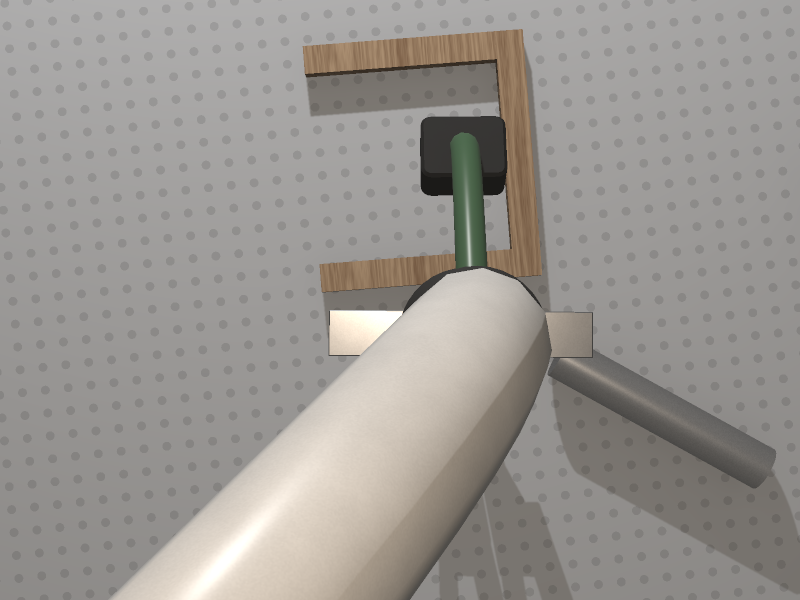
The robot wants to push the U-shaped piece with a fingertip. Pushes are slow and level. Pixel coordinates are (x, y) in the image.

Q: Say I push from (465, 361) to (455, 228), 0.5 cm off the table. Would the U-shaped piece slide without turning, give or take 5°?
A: Yes
